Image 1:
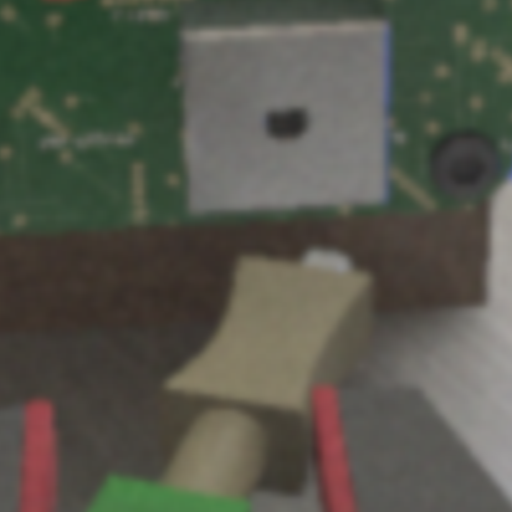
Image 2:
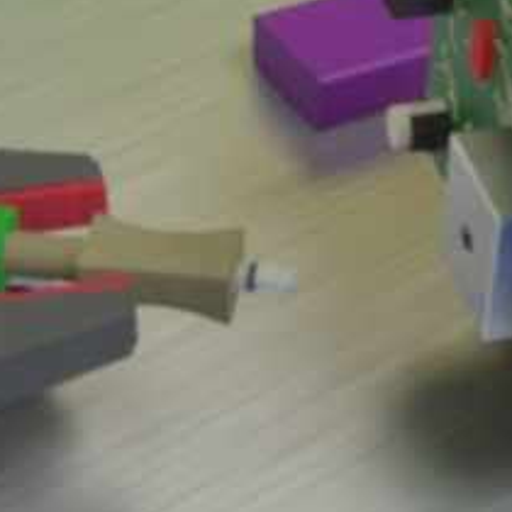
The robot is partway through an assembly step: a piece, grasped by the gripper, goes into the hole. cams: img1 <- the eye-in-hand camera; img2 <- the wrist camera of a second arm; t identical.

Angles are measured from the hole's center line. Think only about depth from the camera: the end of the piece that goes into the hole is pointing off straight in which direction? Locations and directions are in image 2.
Toward the camera
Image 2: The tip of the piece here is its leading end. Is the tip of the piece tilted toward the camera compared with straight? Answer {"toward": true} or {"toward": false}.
{"toward": true}
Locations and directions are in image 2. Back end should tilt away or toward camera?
toward
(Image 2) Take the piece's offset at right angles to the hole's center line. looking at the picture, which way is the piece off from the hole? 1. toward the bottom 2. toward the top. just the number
1
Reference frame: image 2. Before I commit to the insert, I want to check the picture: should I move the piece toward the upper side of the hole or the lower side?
Move it toward the upper side in the picture.
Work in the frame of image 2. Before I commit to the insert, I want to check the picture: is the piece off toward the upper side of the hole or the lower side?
It's off toward the lower side in the picture.
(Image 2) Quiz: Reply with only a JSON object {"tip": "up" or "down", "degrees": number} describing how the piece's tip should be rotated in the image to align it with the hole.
{"tip": "up", "degrees": 13.8}
